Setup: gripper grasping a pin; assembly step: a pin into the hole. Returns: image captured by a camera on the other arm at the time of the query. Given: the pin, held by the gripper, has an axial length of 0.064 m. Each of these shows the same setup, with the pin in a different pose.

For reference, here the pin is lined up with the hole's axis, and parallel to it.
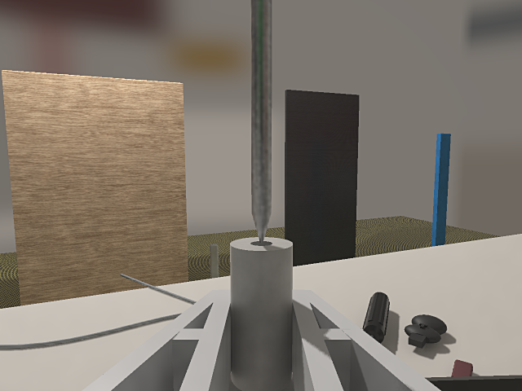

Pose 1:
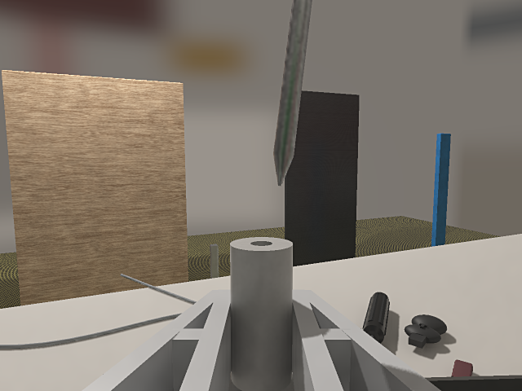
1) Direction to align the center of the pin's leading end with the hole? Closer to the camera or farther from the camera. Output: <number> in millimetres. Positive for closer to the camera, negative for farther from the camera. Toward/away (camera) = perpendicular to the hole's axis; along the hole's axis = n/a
-1.8
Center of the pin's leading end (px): (279, 185)

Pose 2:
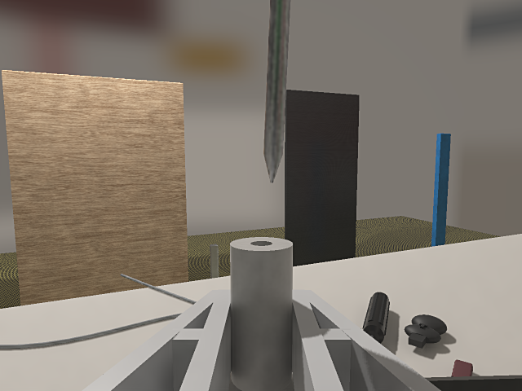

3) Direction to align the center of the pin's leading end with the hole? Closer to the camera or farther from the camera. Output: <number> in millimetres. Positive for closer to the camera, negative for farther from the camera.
2.8
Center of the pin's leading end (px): (271, 182)

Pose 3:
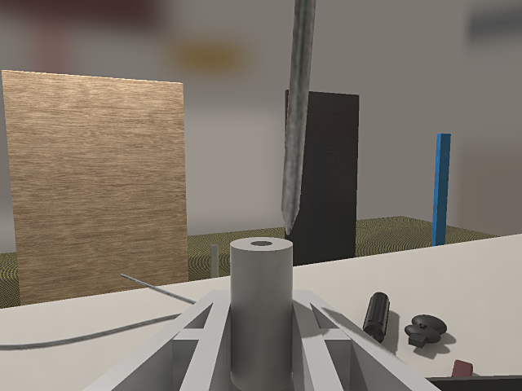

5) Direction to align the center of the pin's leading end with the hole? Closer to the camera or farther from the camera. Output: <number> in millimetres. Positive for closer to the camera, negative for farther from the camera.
6.8
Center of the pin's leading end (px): (288, 234)

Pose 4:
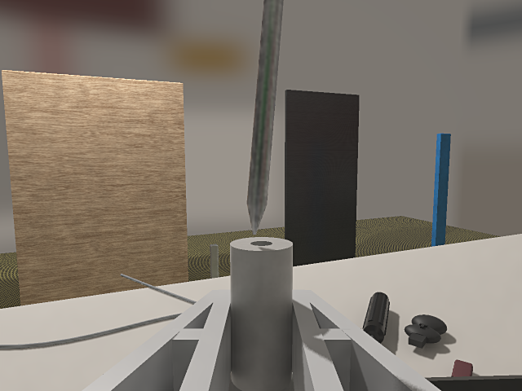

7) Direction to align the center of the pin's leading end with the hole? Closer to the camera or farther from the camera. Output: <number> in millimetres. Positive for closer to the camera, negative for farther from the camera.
-1.3
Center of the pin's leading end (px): (254, 234)

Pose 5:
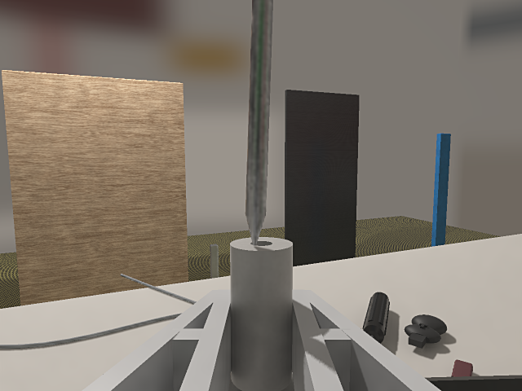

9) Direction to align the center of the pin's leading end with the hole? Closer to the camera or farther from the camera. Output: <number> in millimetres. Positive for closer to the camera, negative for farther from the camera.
-2.2
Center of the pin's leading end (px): (254, 245)
